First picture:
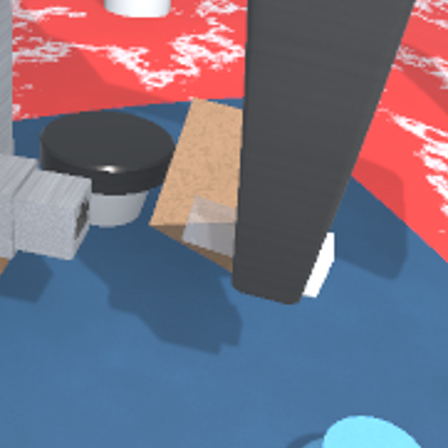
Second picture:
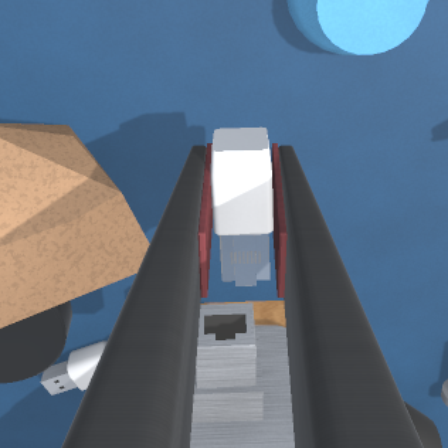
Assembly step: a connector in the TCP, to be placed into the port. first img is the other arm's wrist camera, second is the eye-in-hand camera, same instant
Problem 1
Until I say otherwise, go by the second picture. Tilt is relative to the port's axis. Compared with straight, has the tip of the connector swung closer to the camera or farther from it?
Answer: closer
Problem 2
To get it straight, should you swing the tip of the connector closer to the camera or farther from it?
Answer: farther
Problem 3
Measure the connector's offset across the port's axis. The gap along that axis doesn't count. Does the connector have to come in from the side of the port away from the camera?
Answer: No
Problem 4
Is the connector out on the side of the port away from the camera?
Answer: No
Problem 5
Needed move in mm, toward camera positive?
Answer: -10 mm
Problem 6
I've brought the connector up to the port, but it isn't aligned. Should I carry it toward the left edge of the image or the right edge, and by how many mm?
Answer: The left edge, 6 mm
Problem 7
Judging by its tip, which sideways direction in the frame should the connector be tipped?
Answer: Left
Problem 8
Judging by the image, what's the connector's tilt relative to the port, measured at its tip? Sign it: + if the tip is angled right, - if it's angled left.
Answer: 2°
